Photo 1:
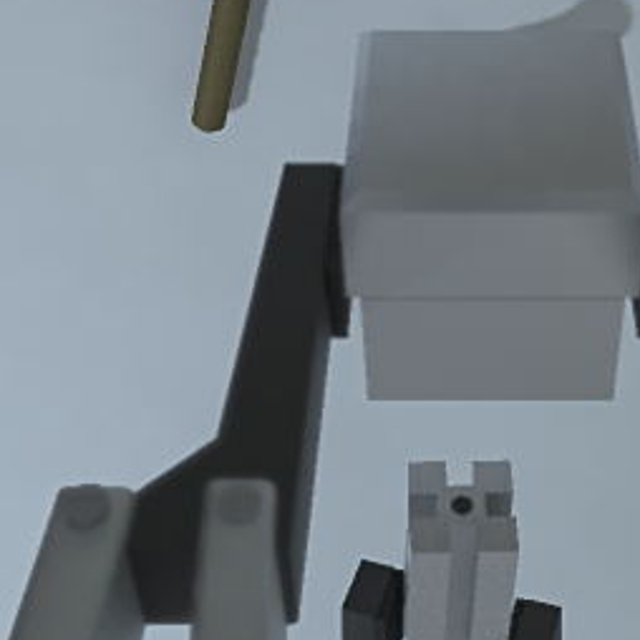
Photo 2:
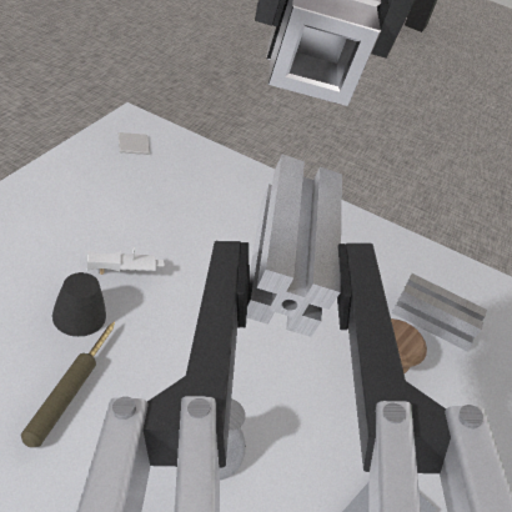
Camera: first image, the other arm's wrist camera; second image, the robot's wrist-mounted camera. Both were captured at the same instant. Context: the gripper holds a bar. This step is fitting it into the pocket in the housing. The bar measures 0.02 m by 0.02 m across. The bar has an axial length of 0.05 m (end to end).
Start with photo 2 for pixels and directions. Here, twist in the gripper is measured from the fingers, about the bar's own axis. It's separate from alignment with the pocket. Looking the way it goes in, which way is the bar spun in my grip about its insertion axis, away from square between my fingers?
Clockwise
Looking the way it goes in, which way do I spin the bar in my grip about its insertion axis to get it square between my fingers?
Counterclockwise
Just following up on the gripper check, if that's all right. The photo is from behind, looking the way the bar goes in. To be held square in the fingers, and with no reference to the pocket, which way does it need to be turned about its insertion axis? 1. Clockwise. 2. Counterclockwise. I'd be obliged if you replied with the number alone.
2
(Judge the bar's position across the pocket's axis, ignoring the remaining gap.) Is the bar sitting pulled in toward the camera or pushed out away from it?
Pushed out away from the camera, 9.3 mm.
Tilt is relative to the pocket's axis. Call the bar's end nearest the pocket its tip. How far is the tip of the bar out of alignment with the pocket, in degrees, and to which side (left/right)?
2 degrees, right
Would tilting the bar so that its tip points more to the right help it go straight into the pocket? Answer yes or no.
no
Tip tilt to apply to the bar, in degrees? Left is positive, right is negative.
+2°
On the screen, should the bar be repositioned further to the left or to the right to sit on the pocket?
It should be repositioned further to the right.
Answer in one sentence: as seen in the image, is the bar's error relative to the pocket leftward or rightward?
Its error is leftward.
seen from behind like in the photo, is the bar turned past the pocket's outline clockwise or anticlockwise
clockwise
